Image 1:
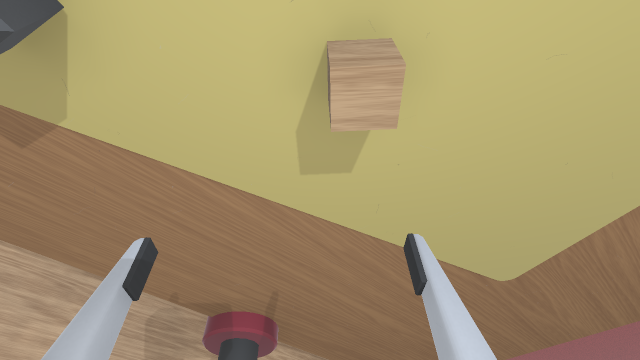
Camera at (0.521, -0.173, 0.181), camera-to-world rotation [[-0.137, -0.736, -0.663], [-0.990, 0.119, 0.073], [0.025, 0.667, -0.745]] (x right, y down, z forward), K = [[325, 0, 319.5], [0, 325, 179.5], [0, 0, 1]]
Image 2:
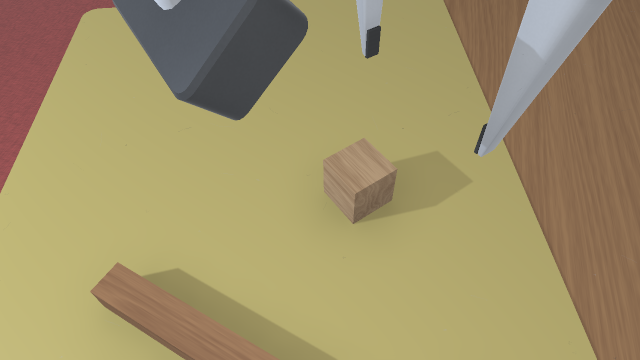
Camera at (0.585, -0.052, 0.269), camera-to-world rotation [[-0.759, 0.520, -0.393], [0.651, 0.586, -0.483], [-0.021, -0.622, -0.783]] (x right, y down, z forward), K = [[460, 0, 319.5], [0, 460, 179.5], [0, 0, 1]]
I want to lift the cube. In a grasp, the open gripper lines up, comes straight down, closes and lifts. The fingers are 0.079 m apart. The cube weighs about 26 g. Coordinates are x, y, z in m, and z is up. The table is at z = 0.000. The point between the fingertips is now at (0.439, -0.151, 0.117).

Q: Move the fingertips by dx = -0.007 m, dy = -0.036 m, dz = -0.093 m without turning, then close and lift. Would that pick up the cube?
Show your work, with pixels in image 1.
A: Open fingertips: (287, 102) and (433, 102)
Their height above the table: 0.024 m
Way in: clear.
The fingers overlap it by 0.011 m from their tips.
Width at the pads: 0.034 m
Once gripped, the pads press on it head-on.
Weight: about 26 g
Center of mass: (361, 84), 0.007 m horizontally from the middle of where it's gripped
The pads can hold that.
Answer: Yes.
